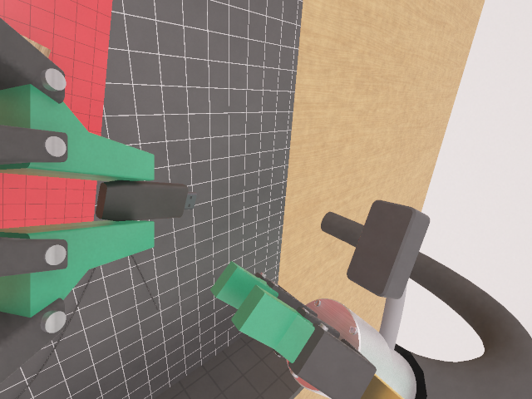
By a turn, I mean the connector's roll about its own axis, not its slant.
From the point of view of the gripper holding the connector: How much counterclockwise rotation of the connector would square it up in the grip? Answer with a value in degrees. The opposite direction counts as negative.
19
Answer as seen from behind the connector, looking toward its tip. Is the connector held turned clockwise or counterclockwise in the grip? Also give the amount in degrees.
clockwise, 19°
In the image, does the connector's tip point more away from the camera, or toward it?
away
